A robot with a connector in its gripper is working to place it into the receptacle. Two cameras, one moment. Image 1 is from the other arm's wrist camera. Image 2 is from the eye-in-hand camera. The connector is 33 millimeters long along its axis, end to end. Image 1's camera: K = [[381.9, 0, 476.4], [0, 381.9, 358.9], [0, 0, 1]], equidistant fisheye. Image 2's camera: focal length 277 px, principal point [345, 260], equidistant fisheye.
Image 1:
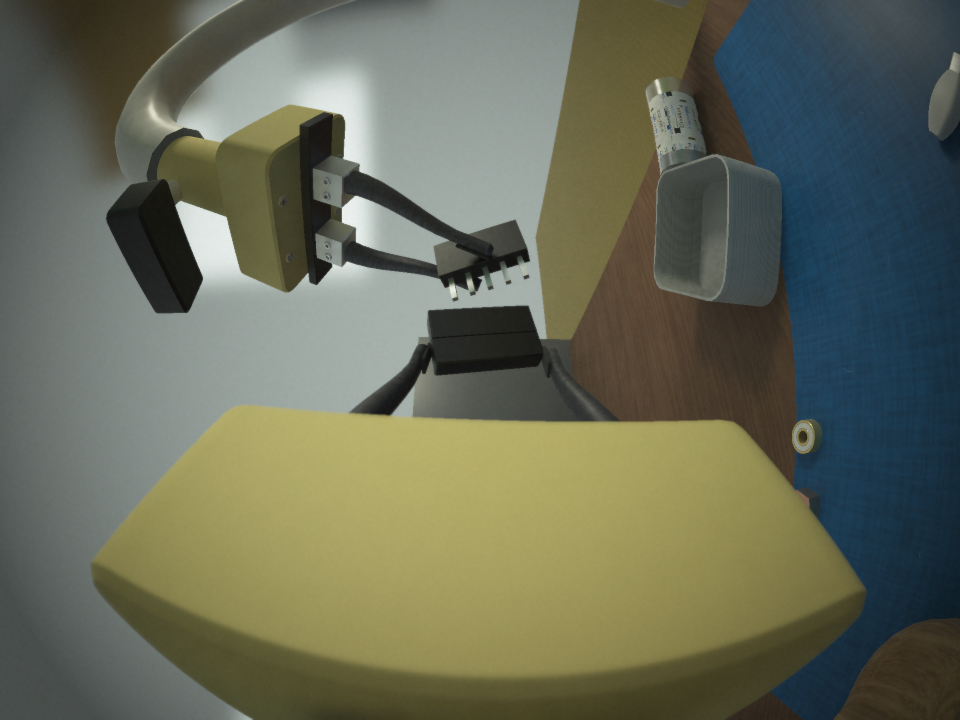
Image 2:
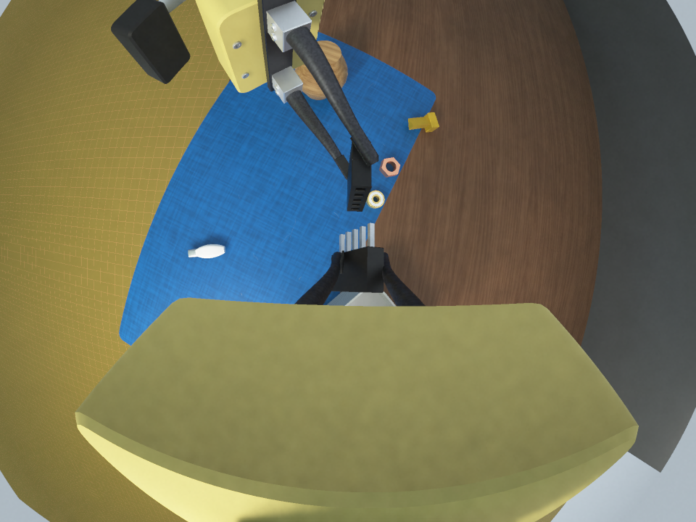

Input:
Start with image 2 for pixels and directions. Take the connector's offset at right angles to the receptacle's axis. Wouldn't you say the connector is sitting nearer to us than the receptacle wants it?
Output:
No
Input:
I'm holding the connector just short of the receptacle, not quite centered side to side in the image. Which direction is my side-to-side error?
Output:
Leftward.
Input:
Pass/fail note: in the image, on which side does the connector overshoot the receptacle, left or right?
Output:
Left
